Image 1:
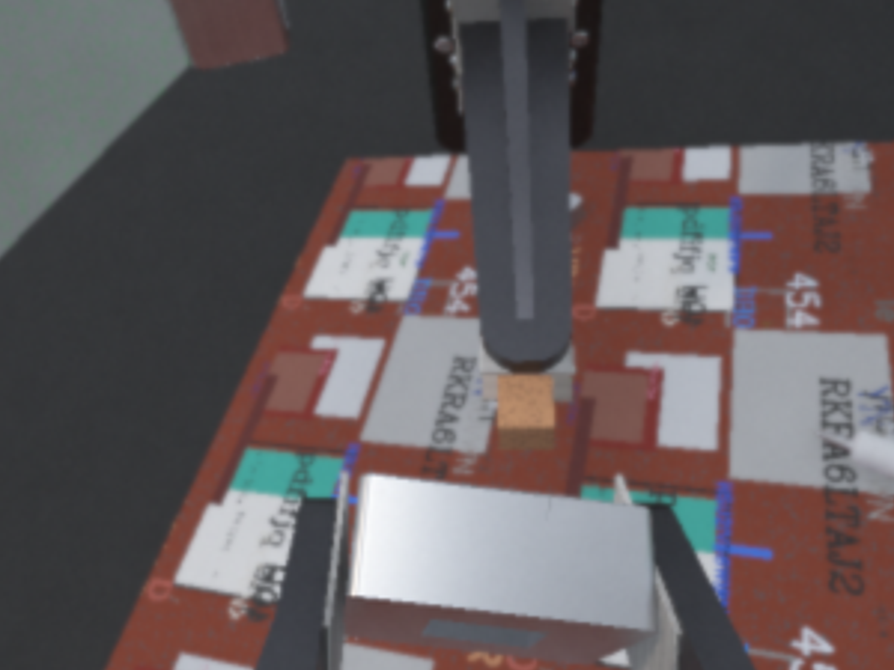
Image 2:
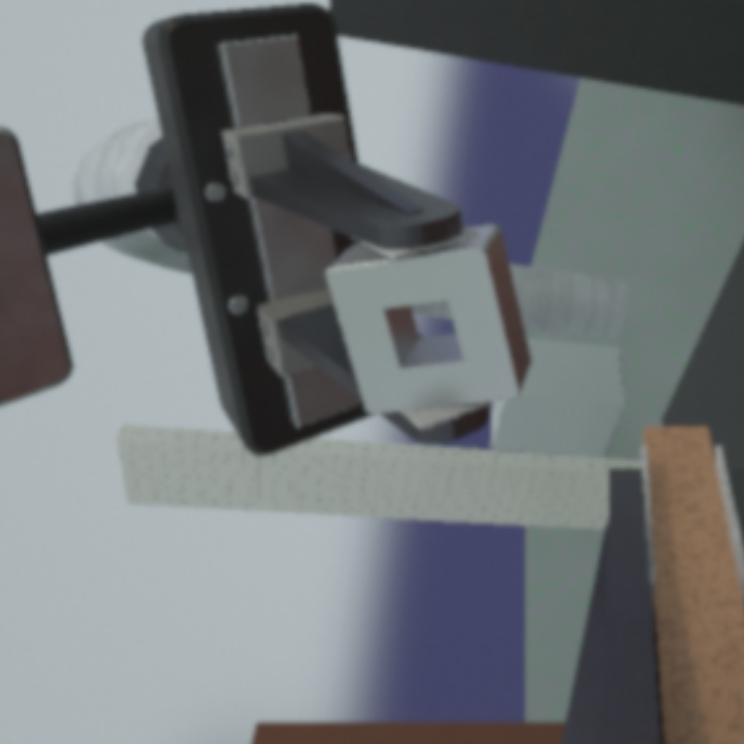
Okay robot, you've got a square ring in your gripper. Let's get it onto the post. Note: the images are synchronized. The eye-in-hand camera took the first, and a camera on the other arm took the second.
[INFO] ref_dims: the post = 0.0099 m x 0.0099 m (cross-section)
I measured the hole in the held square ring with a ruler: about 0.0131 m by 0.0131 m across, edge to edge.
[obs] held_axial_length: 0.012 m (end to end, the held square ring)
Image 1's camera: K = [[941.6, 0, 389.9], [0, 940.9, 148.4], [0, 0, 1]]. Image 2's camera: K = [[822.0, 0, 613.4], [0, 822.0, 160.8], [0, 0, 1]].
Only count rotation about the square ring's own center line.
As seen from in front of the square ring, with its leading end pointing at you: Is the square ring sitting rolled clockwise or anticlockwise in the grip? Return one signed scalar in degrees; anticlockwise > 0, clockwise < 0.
4

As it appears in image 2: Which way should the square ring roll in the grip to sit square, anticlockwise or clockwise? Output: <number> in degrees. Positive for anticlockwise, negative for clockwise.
-4

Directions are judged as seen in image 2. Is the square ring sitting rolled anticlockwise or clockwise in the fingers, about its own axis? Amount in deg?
4° anticlockwise
